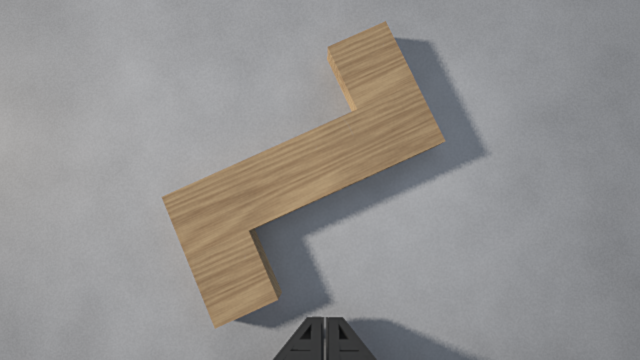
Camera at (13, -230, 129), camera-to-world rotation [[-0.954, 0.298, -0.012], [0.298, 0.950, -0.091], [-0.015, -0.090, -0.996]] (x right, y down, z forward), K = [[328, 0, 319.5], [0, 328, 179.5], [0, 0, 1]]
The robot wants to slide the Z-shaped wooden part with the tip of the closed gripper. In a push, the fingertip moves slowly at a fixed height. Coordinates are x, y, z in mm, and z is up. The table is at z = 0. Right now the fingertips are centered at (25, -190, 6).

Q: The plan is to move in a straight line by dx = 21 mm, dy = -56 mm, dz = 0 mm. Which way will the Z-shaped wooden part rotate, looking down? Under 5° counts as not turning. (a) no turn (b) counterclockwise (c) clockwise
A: c
